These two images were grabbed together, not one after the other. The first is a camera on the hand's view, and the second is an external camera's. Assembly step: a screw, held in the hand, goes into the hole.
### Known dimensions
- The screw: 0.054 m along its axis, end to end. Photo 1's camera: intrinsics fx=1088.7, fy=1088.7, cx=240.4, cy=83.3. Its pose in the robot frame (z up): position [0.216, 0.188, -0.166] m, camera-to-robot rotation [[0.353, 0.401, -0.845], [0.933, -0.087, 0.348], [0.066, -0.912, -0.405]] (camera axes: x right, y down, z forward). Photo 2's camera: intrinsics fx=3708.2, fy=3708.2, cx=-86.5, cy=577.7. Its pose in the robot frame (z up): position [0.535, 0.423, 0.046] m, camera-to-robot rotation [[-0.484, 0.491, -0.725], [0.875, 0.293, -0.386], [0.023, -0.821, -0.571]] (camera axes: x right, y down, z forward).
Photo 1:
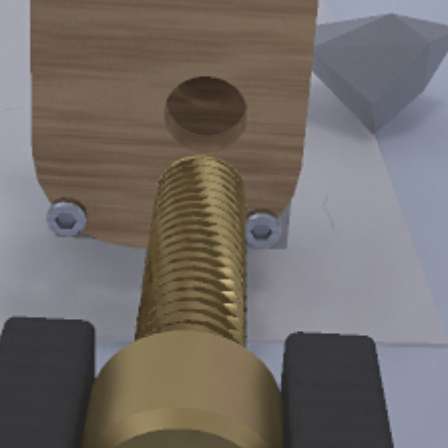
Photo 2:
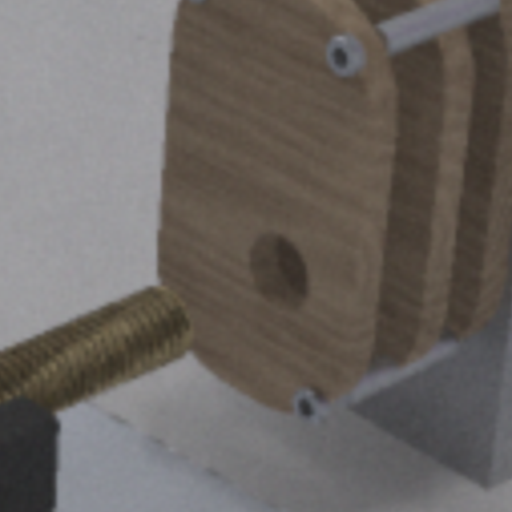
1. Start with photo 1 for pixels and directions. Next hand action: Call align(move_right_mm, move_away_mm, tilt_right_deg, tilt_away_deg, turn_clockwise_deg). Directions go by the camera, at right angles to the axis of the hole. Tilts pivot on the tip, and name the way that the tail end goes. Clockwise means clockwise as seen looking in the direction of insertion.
align(-0.1, 0.0, 0, 0, 0)
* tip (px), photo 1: (201,192)
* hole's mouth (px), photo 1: (205,115)
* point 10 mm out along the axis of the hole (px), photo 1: (203,145)
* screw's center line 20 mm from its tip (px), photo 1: (195,278)
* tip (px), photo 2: (167,321)
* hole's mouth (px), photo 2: (278,272)
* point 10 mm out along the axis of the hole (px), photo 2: (231,292)
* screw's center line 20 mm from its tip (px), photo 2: (68,364)
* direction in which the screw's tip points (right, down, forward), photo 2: [0.76, -0.36, 0.54]
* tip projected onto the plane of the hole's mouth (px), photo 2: (279,272)
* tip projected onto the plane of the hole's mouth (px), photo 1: (206,115)
